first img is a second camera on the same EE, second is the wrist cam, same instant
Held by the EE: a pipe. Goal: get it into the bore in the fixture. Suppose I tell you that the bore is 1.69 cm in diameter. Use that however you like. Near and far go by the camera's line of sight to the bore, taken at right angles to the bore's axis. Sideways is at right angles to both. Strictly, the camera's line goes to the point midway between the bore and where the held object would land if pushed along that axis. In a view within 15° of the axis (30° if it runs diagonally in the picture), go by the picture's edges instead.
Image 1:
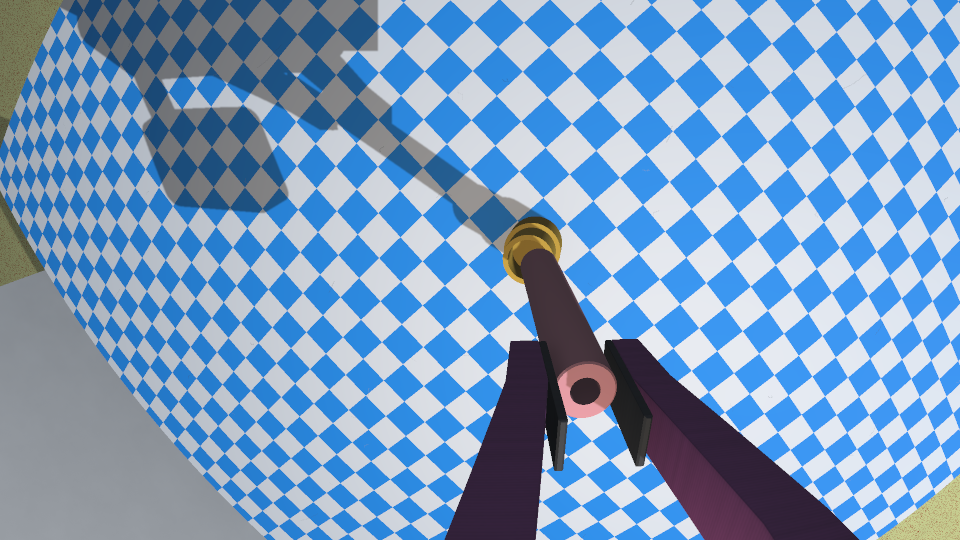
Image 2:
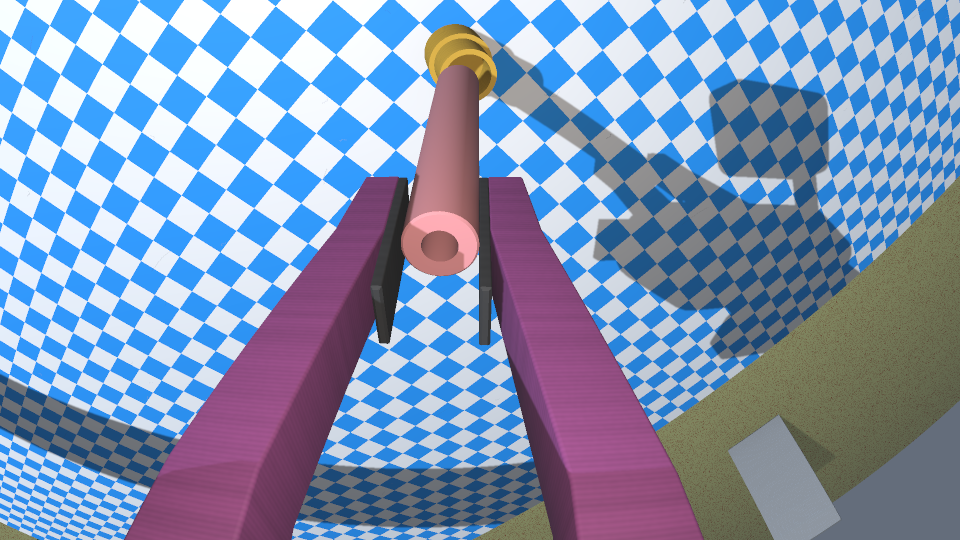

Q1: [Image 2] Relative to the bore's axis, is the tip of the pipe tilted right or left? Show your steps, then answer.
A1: Tip at [457, 84]
50 mm back along its center line: [451, 141]
If it were straight, that would be at [487, 144]
The difference has a component of 30.6 px left
At about 3.82 px/mm, that's 30.6 / 3.82 = 8.0 mm
Its back end leans asin(8.0 / 50) = 9° that way, so its tip points right
Answer: right
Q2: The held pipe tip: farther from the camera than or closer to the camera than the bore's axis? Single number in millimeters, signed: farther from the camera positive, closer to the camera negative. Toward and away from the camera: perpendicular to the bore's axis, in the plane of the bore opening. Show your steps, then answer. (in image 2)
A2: Image 2: tip at [457, 84], bore at [468, 76]
Image 1: tip at [539, 266], bore at [528, 260]
Let g be the gap along the axis, d the offset away from image 2's camera, and s the offset to the right in image 2
s ≈ -4.6 mm
In image 2 it looks 0.7 mm out along the axis: 0.35 g + 0.94 d + 0.03 s = 0.7
In image 1 it looks 0.5 mm out along the axis: 0.26 g - 0.65 d + 0.72 s = 0.5
Solving: g = 8.7 mm, d = -2.4 mm
Answer: -2.4
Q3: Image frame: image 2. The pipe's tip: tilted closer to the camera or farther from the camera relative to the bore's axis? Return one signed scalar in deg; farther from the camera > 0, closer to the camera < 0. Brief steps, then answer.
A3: Tip at [457, 84]
50 mm back along its center line: [451, 141]
If it were straight, that would be at [487, 144]
The difference has a component of 18.1 px closer to the camera
At about 3.4 px/mm, that's 18.1 / 3.4 = 5.3 mm
Its back end leans asin(5.3 / 50) = 6° that way, so its tip points farther from the camera
Answer: 6
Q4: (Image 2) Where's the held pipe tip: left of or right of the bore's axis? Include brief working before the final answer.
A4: Tip at [457, 84], bore at [468, 76]
Gap along the axis ≈ 8.9 mm
Pushed straight in, it lands at [454, 77]
Its miss has a component of 12.9 px left
Scale that way ≈ 2.77 px/mm
Offset = 12.9 / 2.77 = 4.7 mm
Answer: left
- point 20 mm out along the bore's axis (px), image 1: [522, 273]
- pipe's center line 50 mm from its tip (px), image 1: [556, 312]
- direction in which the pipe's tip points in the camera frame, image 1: [0.00, -0.29, 0.96]
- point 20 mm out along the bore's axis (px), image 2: [479, 94]
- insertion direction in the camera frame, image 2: [-0.19, -0.61, 0.77]
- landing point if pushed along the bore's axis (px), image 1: [540, 260]
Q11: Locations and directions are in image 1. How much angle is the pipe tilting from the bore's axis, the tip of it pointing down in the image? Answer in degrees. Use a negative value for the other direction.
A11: -1
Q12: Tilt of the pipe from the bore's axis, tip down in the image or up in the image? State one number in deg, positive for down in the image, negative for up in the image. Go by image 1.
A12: -1
